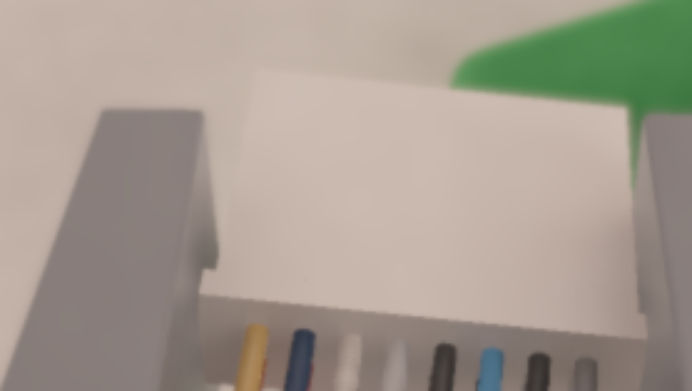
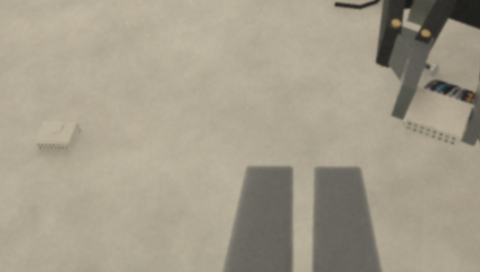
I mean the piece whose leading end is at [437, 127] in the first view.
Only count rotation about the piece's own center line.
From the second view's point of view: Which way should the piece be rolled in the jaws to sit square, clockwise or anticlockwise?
Clockwise

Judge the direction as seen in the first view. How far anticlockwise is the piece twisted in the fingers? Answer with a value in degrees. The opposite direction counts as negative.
-5.0
